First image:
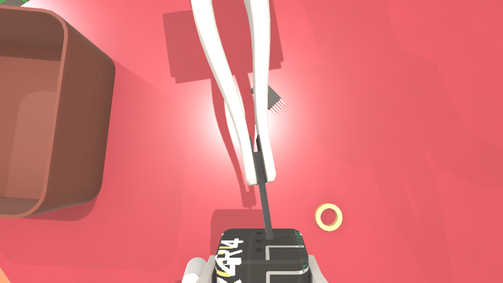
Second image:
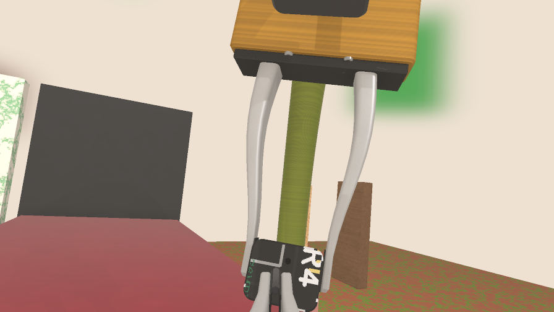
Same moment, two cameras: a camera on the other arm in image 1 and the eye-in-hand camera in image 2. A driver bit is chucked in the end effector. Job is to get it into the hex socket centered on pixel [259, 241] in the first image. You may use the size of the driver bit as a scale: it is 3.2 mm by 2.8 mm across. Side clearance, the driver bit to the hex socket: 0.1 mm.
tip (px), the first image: (270, 238)

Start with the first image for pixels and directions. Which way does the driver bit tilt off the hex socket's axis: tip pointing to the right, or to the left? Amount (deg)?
right, 8.5 degrees

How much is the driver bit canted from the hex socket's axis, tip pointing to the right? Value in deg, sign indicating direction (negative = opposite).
8.5
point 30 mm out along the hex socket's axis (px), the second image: (277, 279)

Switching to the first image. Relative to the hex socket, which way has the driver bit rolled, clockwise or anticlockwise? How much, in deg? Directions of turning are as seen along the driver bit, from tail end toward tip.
Hard to tell from this view: somewhere between 14.0 degrees clockwise and 19.0 degrees anticlockwise. A closer look or another angle would help.
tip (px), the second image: (276, 270)
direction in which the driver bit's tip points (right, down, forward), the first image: [0.15, 0.99, -0.02]
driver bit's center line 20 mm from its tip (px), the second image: (275, 279)

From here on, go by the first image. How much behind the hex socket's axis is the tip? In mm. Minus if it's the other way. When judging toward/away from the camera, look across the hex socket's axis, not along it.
-2

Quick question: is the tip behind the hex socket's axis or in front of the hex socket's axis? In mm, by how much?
in front, 2 mm
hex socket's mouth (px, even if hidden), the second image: (285, 276)
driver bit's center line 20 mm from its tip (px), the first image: (262, 191)
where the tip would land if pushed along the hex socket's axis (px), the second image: (276, 270)
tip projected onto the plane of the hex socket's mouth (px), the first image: (270, 243)
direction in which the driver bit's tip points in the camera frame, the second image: [-0.02, 0.17, 0.98]

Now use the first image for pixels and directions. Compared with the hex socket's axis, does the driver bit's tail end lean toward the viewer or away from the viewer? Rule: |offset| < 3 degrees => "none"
away

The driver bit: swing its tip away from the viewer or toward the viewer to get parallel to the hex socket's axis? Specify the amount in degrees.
away, 8.2 degrees
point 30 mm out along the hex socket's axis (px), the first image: (258, 172)
